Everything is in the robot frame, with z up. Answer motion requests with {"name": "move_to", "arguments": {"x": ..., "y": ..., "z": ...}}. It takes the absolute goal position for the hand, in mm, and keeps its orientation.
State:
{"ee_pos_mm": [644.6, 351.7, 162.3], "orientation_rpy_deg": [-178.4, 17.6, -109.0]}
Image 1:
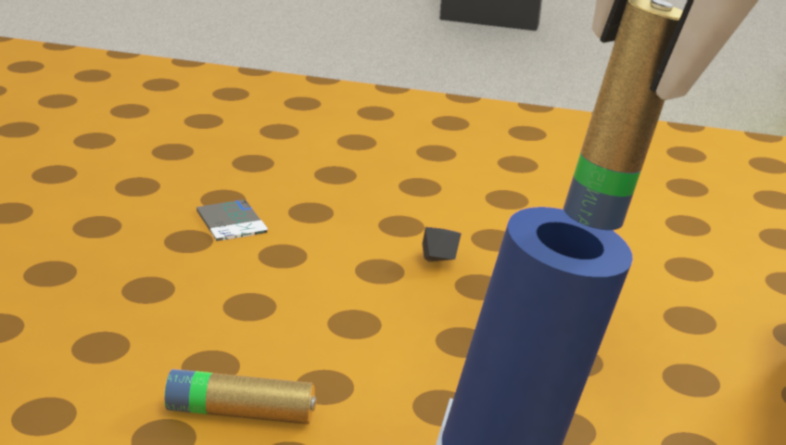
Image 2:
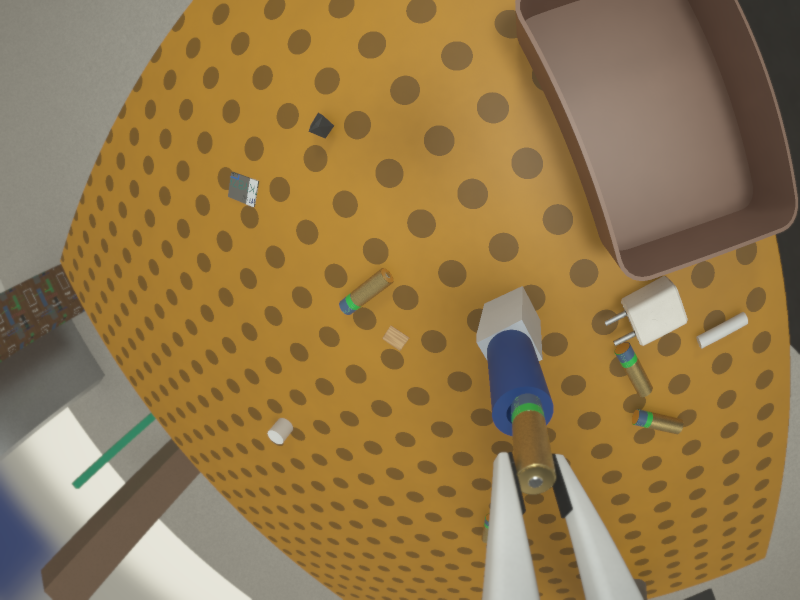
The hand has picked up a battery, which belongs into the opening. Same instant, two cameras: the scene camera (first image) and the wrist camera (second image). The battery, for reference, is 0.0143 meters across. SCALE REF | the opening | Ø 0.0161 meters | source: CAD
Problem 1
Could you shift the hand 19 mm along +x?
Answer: {"name": "move_to", "arguments": {"x": 663.6, "y": 351.7, "z": 162.3}}
